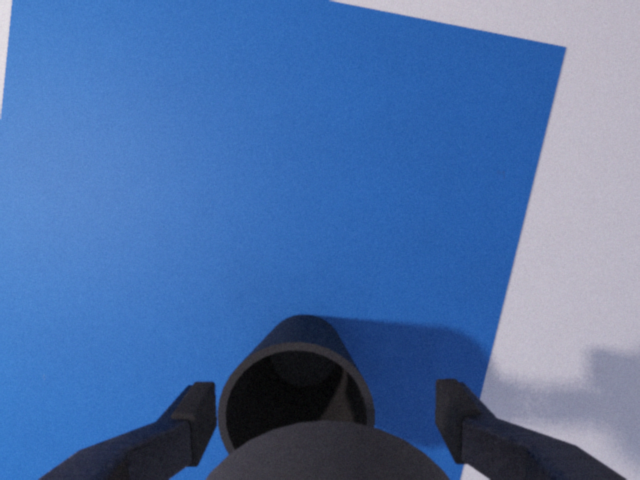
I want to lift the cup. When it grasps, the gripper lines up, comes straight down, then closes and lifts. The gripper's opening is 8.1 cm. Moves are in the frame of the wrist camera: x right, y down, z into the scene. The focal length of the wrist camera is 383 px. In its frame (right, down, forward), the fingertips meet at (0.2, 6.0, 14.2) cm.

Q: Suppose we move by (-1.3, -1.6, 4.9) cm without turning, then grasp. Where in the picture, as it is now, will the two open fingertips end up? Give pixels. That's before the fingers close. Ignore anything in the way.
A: (216, 329) and (378, 327)

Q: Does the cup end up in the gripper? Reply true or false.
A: false
